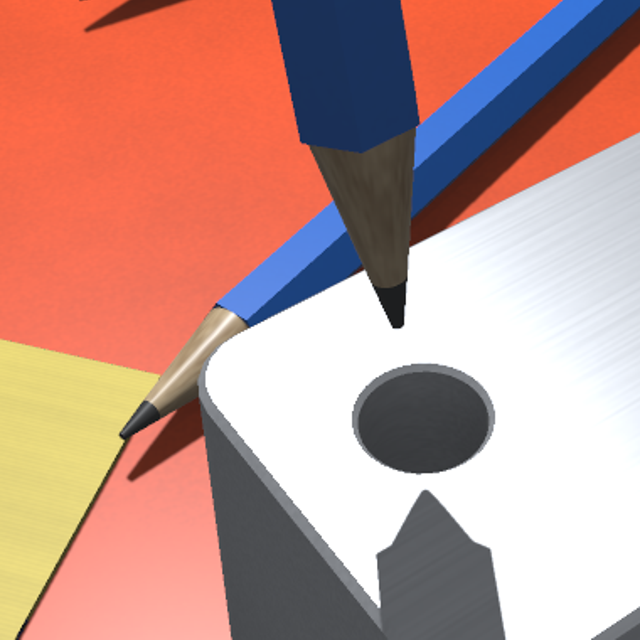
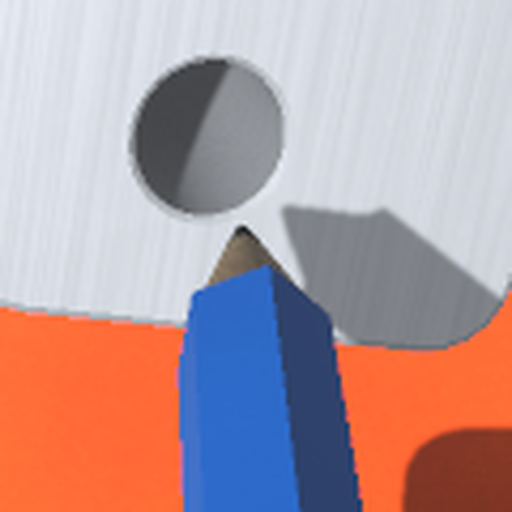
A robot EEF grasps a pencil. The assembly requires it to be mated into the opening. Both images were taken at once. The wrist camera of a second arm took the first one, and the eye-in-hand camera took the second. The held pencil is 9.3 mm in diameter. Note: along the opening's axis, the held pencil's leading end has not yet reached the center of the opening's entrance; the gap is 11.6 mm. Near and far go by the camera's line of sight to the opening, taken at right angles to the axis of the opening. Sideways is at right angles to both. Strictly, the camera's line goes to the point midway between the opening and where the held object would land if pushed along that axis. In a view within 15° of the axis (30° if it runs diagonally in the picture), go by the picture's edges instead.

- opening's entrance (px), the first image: (423, 417)
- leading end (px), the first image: (397, 325)
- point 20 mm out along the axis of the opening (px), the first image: (418, 228)
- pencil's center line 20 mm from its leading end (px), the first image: (355, 95)
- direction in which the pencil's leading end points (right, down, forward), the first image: [0.12, 0.85, 0.51]
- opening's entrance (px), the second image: (211, 141)
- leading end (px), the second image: (242, 232)
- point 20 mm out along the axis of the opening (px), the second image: (275, 244)
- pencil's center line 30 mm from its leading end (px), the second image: (261, 424)
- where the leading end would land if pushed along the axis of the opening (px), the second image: (206, 173)
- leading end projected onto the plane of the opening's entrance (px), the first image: (401, 430)
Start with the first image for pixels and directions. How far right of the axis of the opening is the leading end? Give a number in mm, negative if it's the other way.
-1.7
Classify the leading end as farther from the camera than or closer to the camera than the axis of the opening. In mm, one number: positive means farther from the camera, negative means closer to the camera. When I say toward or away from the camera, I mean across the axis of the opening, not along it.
-1.3
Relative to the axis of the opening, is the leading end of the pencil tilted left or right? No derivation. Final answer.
right
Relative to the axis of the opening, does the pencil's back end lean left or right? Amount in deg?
left, 7°
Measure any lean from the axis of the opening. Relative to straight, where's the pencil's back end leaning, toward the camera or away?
It's leaning away from the camera.
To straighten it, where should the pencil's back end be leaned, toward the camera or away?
It should be leaned toward the camera.
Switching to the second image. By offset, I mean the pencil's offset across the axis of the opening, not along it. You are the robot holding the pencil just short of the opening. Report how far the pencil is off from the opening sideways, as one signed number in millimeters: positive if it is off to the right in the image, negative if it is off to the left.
-1.3 mm
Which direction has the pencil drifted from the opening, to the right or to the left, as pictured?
It has drifted to the left.
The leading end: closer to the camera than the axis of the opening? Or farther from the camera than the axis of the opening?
farther
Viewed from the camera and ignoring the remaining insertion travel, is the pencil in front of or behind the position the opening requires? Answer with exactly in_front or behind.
behind
